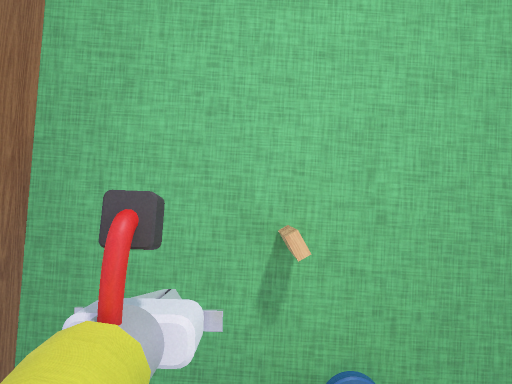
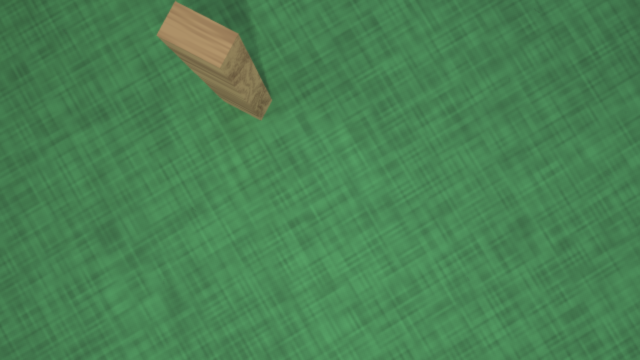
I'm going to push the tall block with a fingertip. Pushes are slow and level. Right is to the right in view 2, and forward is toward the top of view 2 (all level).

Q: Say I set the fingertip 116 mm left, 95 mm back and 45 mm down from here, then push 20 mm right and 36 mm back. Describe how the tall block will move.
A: It starts to tip over.
